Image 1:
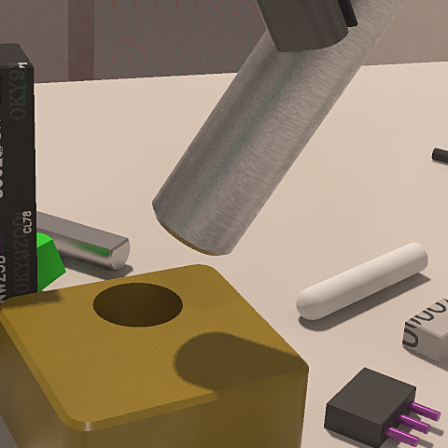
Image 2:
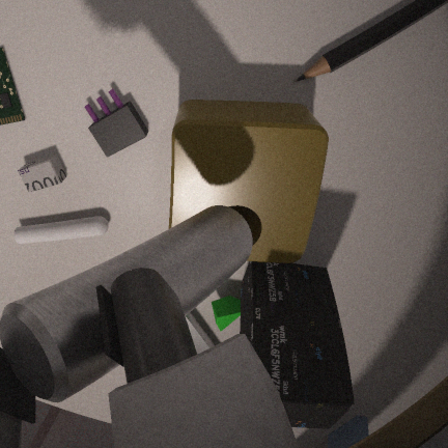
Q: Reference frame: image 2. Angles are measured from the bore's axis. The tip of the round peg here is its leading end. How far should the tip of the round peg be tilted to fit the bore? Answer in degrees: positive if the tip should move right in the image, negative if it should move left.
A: -26°

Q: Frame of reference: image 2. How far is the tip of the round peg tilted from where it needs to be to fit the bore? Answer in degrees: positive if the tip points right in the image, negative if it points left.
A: +26°

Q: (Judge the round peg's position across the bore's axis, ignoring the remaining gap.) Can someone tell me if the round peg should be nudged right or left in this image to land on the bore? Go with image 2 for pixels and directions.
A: It should be nudged right.

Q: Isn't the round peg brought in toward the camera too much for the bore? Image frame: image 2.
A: Yes

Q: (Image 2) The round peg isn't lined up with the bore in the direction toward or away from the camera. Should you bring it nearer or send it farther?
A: Farther

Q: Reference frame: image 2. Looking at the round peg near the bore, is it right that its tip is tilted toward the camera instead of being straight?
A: No
